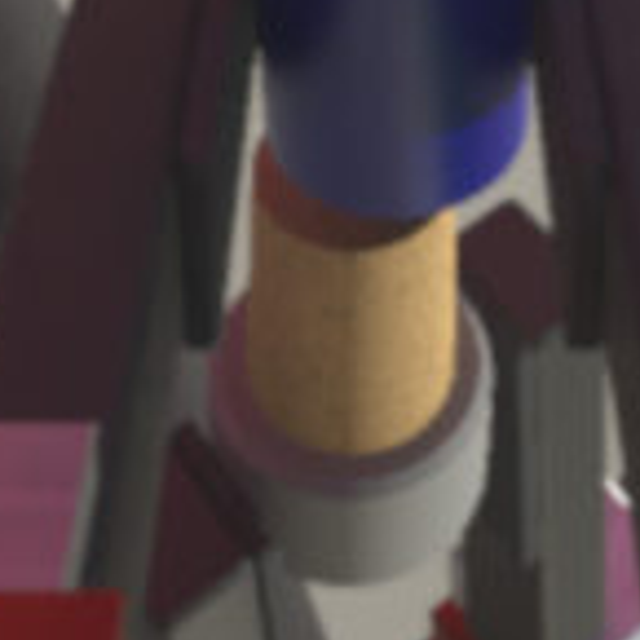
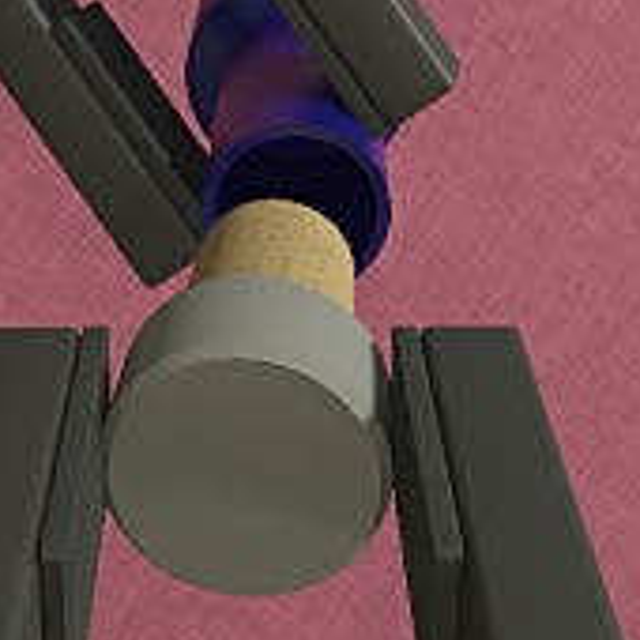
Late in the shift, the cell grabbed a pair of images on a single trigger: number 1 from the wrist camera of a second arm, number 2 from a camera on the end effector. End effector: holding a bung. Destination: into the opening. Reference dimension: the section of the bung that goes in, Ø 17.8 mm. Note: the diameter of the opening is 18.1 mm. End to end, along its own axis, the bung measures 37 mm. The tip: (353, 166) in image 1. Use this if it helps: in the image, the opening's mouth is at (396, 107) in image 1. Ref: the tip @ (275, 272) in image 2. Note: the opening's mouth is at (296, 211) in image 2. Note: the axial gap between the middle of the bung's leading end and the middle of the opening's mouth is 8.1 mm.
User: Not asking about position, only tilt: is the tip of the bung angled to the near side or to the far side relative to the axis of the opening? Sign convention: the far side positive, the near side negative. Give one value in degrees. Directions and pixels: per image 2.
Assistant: 0
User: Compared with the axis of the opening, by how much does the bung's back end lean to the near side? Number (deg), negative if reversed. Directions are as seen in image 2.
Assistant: 0
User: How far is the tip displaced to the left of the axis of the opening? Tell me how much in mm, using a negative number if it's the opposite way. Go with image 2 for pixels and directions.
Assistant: 2
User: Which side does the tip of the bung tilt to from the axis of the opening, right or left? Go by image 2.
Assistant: right
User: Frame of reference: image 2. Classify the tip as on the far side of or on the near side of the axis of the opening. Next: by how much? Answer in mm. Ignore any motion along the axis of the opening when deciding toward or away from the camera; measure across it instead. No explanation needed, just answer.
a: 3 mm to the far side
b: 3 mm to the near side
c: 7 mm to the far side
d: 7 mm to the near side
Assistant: a
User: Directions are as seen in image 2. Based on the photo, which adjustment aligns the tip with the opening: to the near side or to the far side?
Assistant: near side
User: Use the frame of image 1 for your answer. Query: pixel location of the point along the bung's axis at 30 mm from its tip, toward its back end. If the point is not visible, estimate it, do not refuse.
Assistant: (348, 408)
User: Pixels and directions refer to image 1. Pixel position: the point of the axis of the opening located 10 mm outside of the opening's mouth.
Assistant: (398, 195)
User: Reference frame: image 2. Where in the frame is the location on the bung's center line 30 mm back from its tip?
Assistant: (250, 434)
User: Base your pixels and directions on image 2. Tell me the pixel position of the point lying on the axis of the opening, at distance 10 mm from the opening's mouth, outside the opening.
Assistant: (295, 253)
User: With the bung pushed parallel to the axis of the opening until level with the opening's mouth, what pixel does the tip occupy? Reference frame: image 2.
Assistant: (276, 238)
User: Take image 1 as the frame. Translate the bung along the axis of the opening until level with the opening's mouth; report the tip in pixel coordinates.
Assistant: (350, 95)
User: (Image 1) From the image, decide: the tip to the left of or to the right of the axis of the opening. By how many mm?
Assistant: left, 4 mm
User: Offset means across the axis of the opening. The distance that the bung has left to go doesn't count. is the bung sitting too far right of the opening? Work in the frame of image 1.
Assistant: no
